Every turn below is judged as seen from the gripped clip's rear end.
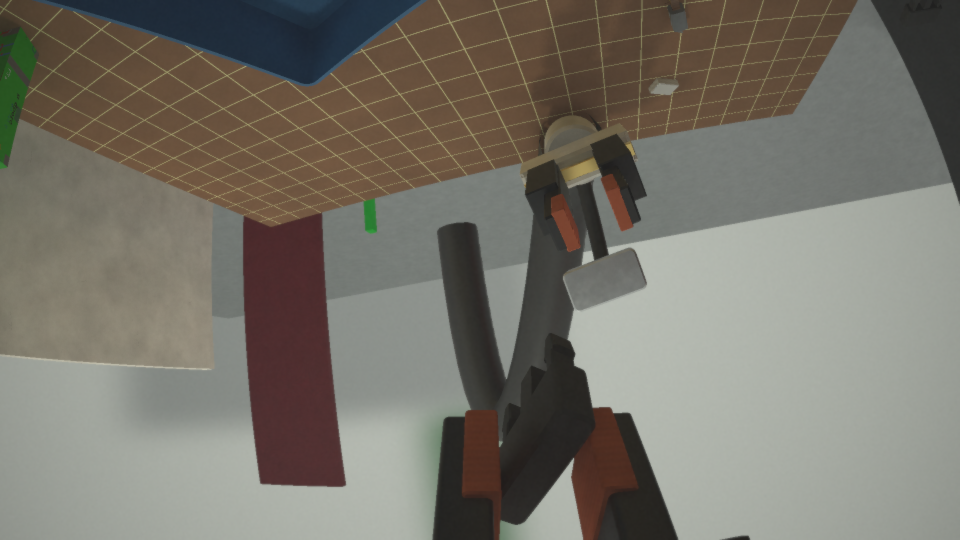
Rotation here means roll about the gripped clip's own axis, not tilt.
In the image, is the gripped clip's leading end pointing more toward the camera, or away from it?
away
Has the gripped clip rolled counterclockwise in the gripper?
no
